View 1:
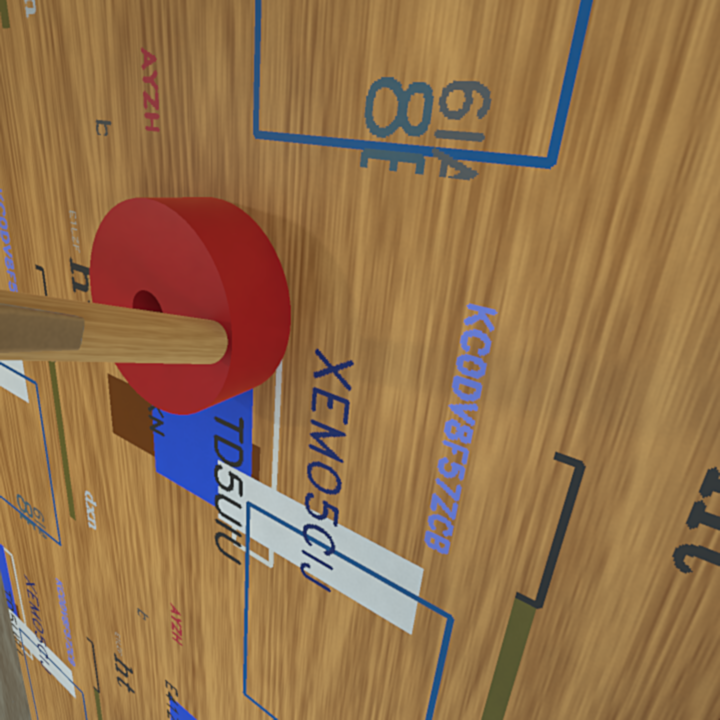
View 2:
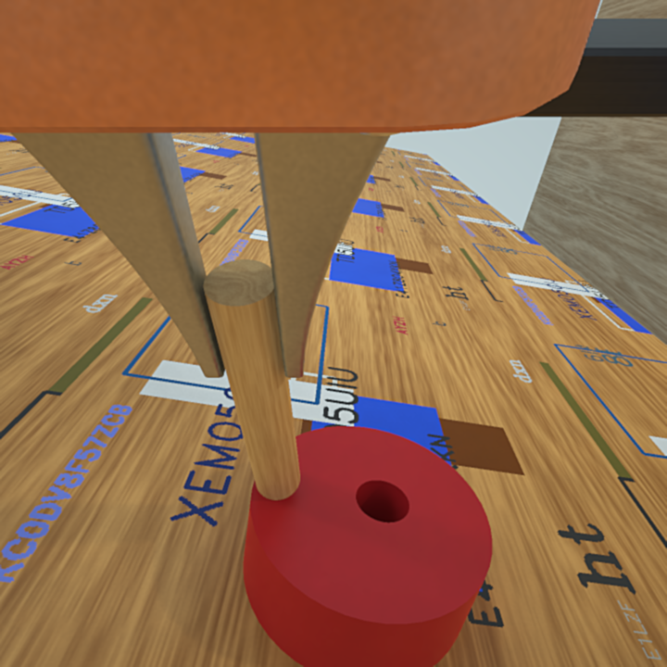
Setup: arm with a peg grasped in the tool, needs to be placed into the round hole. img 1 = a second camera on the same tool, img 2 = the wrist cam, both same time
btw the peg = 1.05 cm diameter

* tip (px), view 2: (278, 478)
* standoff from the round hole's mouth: 2.0 mm
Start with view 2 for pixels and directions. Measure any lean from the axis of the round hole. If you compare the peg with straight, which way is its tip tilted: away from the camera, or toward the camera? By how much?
Away from the camera, 20 degrees
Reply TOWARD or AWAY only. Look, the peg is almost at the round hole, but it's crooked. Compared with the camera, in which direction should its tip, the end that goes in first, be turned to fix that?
TOWARD
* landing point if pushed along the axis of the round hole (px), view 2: (277, 485)
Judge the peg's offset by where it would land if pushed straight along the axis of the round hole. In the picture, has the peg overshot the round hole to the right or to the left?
It has overshot to the left.
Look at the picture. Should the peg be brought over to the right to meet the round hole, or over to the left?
right
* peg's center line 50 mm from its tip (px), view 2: (249, 330)
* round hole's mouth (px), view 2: (382, 500)
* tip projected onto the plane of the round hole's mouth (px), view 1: (215, 340)
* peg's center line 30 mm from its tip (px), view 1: (105, 333)
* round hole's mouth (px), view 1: (147, 314)
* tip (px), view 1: (208, 342)
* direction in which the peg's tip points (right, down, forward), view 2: [0.00, 0.69, 0.72]
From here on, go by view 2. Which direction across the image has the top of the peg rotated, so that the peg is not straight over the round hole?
Left
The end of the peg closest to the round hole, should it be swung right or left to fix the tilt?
It should be swung left.
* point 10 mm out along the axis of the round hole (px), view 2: (391, 469)
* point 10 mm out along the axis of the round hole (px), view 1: (112, 322)
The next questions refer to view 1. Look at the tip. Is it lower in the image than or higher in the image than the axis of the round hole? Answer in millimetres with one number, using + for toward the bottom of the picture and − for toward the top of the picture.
10.3
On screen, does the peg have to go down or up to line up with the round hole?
Up
